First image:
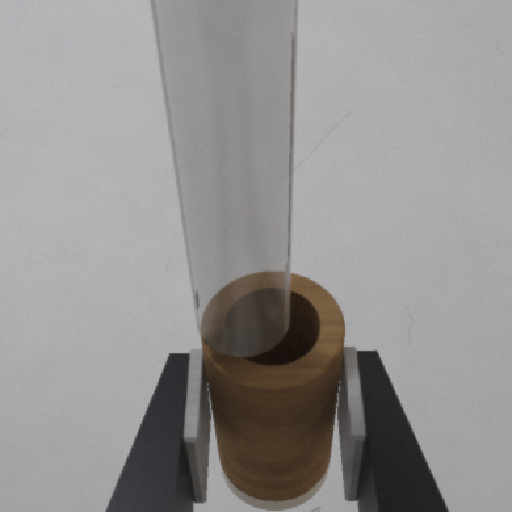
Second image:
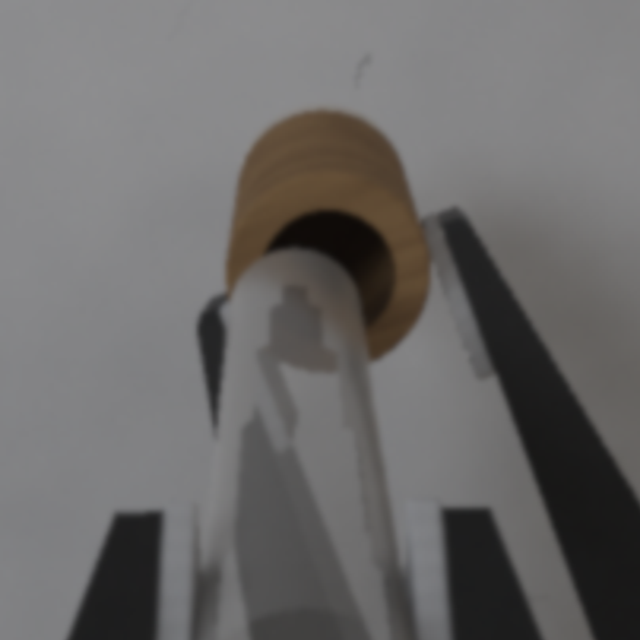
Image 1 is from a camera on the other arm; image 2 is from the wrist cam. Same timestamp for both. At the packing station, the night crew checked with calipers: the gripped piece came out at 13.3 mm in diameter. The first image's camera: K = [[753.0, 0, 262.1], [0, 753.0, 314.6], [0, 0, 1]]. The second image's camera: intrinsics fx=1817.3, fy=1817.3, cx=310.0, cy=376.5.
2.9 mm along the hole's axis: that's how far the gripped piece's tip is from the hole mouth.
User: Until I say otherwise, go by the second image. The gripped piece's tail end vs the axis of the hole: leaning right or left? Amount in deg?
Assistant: 0°
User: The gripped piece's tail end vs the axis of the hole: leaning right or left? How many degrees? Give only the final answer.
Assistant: 0°
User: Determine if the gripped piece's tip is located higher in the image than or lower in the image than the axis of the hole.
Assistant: lower
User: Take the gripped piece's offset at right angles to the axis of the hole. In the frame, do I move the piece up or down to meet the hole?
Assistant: up
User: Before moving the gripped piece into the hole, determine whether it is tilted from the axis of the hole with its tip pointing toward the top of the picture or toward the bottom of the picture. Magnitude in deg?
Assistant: 0°
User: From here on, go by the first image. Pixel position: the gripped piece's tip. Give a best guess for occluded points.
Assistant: [243, 321]
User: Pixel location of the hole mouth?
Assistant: [272, 325]
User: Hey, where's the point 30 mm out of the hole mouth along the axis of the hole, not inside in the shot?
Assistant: [270, 172]
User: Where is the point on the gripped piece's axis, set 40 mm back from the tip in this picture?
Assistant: [229, 87]
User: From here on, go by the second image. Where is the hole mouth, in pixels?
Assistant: [328, 275]
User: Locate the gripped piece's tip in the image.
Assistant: [295, 310]
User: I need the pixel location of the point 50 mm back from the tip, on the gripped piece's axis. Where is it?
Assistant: [299, 485]
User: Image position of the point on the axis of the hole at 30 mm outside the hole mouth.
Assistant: [334, 361]
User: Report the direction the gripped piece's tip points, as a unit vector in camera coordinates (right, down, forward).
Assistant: [-0.02, -0.30, 0.95]
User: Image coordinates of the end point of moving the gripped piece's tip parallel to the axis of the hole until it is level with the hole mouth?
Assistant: [295, 302]
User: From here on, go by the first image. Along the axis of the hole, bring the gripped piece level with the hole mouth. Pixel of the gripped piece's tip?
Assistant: [243, 333]
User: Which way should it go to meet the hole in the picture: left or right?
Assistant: Right
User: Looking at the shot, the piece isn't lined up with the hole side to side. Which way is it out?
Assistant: Left
